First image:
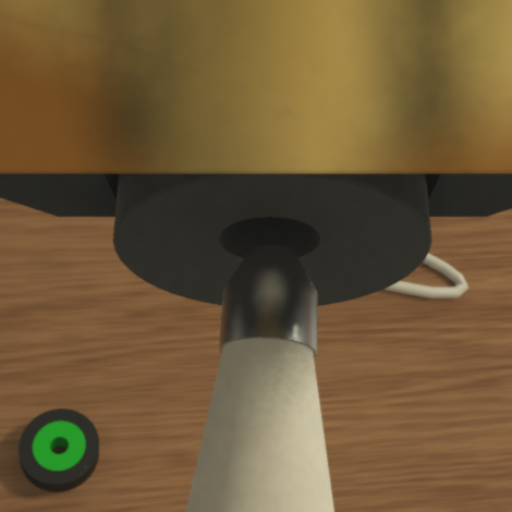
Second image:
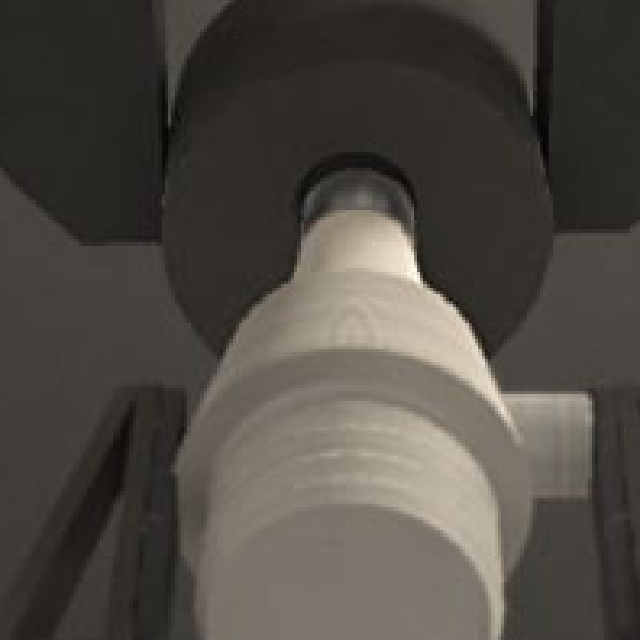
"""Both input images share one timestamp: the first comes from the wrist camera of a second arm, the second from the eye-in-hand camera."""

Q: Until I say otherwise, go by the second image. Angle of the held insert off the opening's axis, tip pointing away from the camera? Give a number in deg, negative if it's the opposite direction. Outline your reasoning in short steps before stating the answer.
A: Tip at (358, 194)
50 mm back along its center line: (349, 596)
If it were straight, that would be at (383, 581)
The difference has a component of 13.0 px further from the camera
At about 13.78 px/mm, that's 13.0 / 13.78 = 0.9 mm
Its tail end leans asin(0.9 / 50) = 1° that way, so its tip points nearer to the camera
Answer: -1
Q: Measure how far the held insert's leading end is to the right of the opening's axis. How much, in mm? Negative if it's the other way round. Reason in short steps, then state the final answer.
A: Tip at (358, 194), opening at (354, 207)
Gap along the axis ≈ 2.8 mm
Pushed straight in, it lands at (357, 178)
Its miss has a component of 4.6 px to the right
Scale that way ≈ 12.3 px/mm
Offset = 4.6 / 12.3 = 0.4 mm
Answer: 0.4
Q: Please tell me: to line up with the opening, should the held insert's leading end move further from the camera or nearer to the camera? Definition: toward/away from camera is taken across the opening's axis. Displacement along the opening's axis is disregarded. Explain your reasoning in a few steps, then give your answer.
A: The second image: tip at (358, 194), opening at (354, 207)
The first image: tip at (272, 254), opening at (269, 240)
Let g be the gap along the axis, d the offset away from the second image's camera, and s the offset to the right in the second image
s ≈ 0.4 mm
In the second image it looks -1.0 mm out along the axis: 0.47 g + 0.88 d = -1.0
In the first image it looks 1.3 mm out along the axis: 0.9 g + 0.43 d - 0.02 s = 1.3
Solving: g = 2.7 mm, d = -2.6 mm
Answer: Further
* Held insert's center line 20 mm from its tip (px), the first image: (262, 469)
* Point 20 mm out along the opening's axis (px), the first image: (269, 443)
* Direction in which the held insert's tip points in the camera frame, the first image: [0.04, -0.90, 0.44]
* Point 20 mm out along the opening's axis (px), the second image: (362, 336)
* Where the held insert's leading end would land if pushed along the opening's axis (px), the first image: (272, 228)
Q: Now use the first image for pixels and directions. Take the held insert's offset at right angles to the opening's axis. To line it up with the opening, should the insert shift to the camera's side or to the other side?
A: the other side
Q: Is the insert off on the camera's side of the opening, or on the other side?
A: the camera's side
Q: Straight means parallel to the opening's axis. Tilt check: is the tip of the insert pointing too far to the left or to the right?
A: right
